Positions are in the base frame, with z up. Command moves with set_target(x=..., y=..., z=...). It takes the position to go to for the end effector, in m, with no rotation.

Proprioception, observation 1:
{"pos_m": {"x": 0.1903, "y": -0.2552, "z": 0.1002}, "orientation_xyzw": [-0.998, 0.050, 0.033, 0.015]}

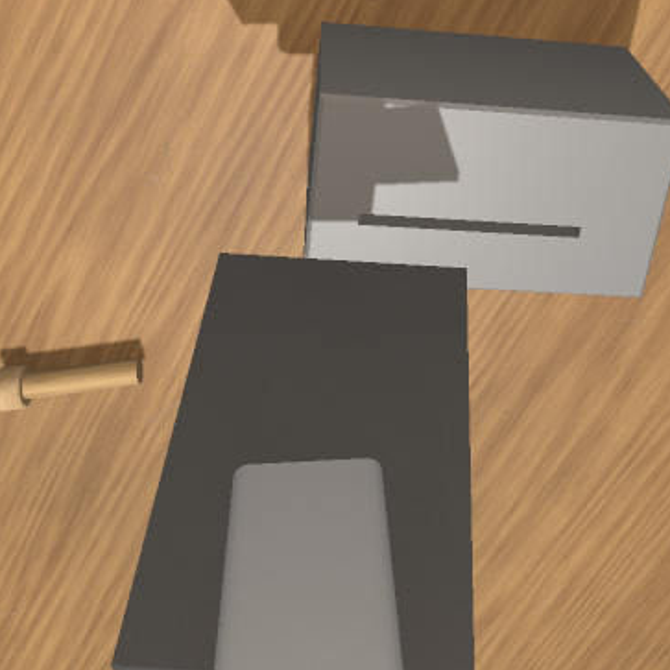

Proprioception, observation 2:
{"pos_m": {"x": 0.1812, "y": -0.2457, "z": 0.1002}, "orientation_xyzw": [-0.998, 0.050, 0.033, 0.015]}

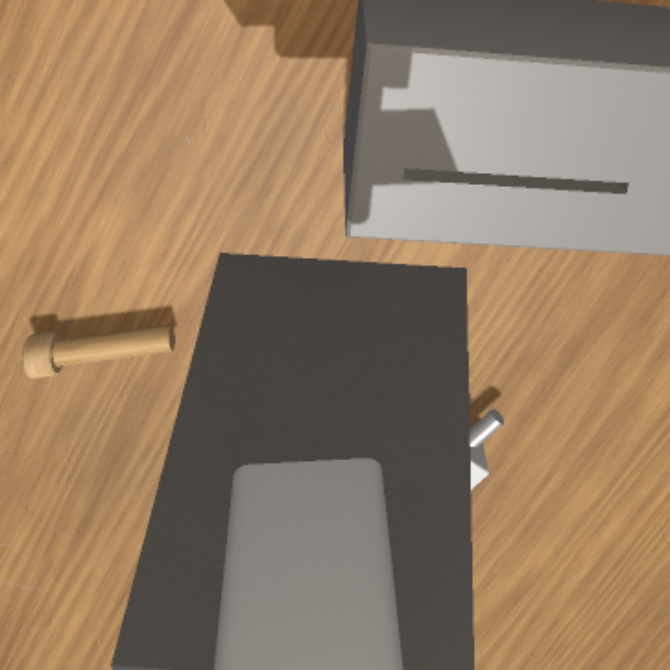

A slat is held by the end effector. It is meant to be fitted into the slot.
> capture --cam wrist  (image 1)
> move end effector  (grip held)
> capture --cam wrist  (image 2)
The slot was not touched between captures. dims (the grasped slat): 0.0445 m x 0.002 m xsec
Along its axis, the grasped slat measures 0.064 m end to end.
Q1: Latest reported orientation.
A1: [-0.998, 0.050, 0.033, 0.015]

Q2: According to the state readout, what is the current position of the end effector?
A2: {"x": 0.1812, "y": -0.2457, "z": 0.1002}

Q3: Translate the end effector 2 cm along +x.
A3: set_target(x=0.2012, y=-0.2457, z=0.1002)
